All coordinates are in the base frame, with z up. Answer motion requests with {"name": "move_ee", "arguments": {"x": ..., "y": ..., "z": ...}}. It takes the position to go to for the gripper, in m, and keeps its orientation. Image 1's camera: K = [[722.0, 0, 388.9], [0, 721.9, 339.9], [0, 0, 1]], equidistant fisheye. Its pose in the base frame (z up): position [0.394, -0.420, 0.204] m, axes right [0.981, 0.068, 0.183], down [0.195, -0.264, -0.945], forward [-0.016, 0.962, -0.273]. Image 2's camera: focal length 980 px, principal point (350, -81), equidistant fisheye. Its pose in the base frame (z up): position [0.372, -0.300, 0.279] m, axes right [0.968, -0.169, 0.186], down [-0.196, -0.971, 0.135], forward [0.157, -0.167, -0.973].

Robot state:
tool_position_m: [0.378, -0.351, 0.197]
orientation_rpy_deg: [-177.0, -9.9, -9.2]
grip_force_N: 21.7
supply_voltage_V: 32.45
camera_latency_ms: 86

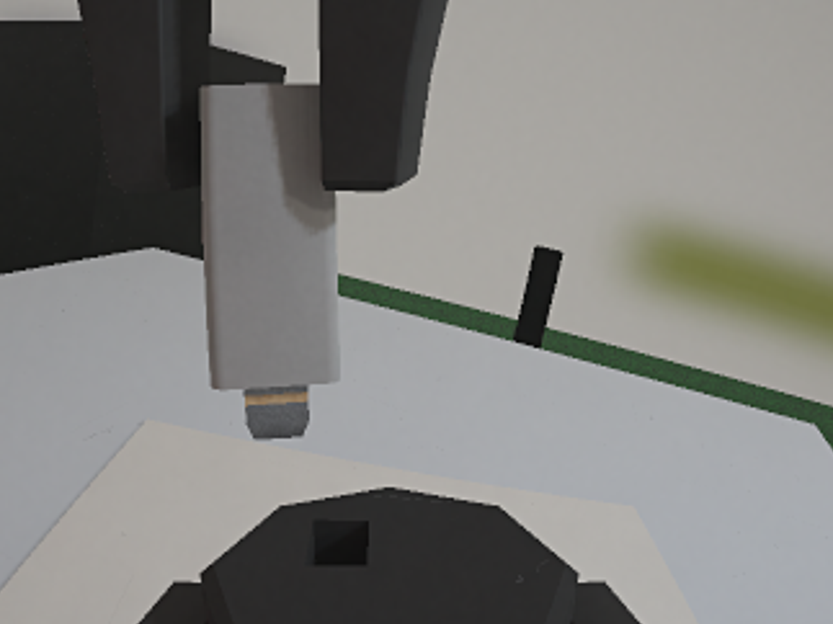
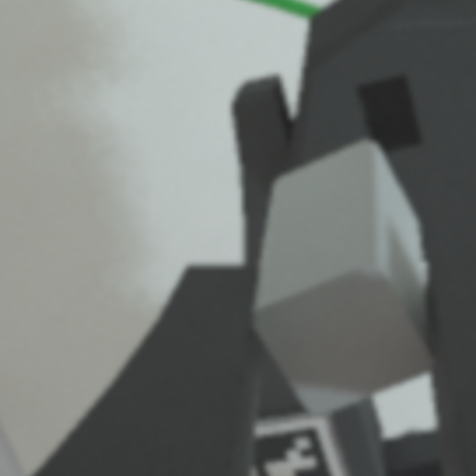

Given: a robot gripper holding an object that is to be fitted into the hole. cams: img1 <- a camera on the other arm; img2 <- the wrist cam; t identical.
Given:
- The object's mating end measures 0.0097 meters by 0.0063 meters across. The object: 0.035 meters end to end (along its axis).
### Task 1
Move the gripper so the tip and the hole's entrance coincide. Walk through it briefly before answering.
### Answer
Now at [0.378, -0.351, 0.197]
Move by [0.009, 0.002, -0.014]
x: 0.378 + 0.009 = 0.387
y: -0.351 + 0.002 = -0.349
z: 0.197 - 0.014 = 0.183
Final answer: {"name": "move_ee", "arguments": {"x": 0.387, "y": -0.349, "z": 0.183}}
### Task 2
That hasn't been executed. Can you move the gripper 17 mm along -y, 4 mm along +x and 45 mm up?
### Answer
{"name": "move_ee", "arguments": {"x": 0.382, "y": -0.368, "z": 0.242}}
